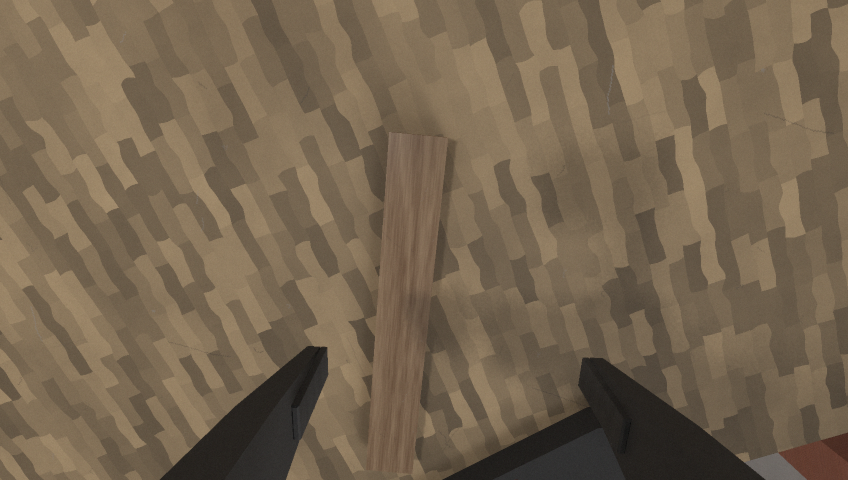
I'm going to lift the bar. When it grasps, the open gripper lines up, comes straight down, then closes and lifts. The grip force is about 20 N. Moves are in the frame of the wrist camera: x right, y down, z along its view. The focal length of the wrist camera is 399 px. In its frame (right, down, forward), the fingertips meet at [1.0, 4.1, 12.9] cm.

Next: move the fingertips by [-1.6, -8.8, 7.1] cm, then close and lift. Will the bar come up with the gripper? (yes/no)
yes

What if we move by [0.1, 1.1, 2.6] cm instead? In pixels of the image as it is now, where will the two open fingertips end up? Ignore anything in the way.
[346, 368] and [556, 377]

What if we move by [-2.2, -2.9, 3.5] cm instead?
[294, 264] and [492, 272]

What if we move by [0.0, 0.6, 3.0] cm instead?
[346, 352] and [550, 360]

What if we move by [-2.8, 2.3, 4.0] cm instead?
[285, 385] and [476, 393]

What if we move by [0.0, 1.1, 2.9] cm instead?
[345, 365] and [551, 373]

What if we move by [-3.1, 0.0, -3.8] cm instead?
[151, 410] and [506, 425]

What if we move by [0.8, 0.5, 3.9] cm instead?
[368, 343] and [561, 351]

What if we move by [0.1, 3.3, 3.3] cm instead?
[350, 418] and [550, 426]
